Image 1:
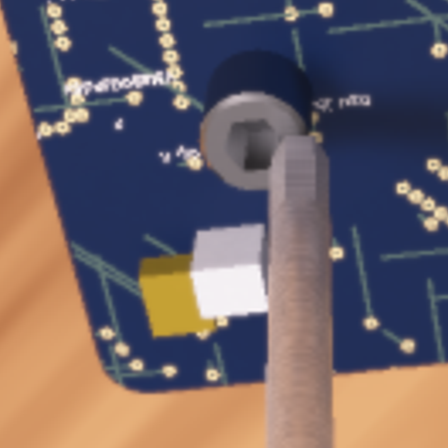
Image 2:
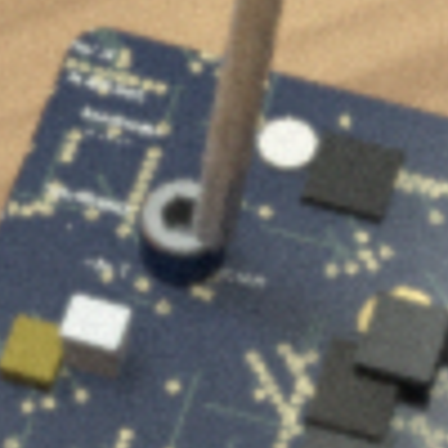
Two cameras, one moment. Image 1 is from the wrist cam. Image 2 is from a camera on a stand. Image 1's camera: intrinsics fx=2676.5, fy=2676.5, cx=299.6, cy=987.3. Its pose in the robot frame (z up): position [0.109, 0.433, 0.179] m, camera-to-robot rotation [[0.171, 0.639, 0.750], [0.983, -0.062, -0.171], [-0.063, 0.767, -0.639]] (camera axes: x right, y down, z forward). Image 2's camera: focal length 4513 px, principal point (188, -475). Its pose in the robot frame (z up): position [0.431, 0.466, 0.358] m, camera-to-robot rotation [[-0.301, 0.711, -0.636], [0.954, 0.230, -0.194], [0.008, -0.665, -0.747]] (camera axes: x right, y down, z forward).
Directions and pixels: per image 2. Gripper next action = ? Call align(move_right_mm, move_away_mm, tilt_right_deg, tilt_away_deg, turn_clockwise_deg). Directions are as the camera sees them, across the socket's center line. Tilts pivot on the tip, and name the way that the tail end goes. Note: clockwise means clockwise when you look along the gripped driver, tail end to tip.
align(-2.7, 2.1, -6, -4, -10)
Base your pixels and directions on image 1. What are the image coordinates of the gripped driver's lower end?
(299, 158)
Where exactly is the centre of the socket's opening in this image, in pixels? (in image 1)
(254, 145)
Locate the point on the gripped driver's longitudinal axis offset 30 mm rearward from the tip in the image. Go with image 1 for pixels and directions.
(299, 375)
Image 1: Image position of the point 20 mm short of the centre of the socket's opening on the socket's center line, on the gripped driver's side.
(232, 313)
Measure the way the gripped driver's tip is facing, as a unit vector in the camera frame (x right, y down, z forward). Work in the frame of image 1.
[0.00, -0.69, 0.72]
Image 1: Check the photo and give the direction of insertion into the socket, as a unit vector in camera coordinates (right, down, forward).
[0.06, -0.77, 0.64]
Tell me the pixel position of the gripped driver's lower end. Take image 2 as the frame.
(213, 232)
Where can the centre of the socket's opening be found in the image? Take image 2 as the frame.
(183, 214)
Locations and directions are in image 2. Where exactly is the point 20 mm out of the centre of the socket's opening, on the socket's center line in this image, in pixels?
(185, 89)
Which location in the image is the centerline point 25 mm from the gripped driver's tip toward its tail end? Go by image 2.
(247, 58)
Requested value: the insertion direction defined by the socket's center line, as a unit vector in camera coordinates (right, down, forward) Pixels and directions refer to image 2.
[-0.01, 0.66, 0.75]
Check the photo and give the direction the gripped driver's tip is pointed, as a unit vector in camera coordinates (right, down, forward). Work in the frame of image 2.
[-0.12, 0.71, 0.69]
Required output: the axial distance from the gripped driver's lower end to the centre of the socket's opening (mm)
0 mm
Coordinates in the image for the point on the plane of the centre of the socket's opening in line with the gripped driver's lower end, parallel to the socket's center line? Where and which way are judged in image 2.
(213, 234)
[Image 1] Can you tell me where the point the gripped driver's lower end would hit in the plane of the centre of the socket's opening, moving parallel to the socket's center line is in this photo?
(300, 155)
